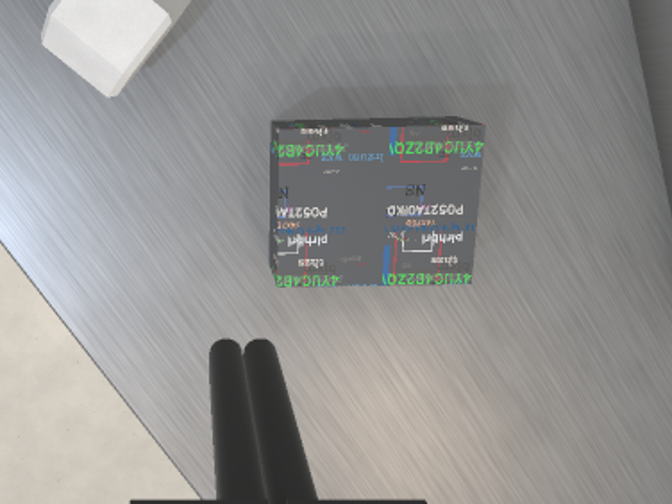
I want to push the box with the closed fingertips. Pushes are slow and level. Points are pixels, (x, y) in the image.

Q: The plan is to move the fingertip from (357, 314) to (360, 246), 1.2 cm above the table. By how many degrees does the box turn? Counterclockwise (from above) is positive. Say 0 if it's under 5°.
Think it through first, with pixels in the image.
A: In the image, it goes mostly up.
The center of mass is at (368, 200). Projected to the push's height, it's at (365, 197).
The push's line passes through the center of mass.
Pushing up, through the center of mass, slides it with almost no turn.
Answer: 0
